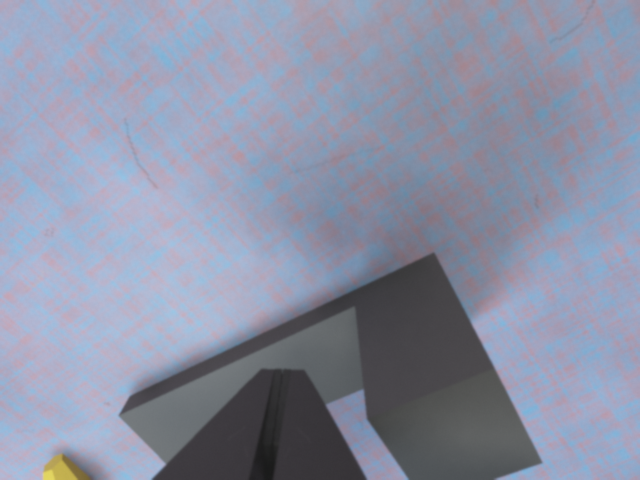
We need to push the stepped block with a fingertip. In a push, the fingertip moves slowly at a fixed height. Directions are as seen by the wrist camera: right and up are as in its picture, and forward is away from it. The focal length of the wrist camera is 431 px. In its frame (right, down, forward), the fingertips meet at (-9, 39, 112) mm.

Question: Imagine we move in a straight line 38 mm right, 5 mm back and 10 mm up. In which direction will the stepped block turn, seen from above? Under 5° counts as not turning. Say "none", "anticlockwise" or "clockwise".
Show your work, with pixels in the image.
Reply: The push goes from (283, 390) to (433, 359).
In the image, it goes mostly right.
The center of mass is at (355, 371). Projected to the push's height, it's at (360, 429).
The push's line passes above the center of mass.
Pushing right, above the center of mass, turns it clockwise.
Answer: clockwise

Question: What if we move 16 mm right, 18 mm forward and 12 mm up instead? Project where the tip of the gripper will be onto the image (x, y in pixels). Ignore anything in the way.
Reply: (339, 330)

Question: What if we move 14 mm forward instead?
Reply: (287, 373)

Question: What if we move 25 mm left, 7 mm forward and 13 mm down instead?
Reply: (196, 427)

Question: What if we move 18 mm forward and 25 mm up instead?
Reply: (288, 288)
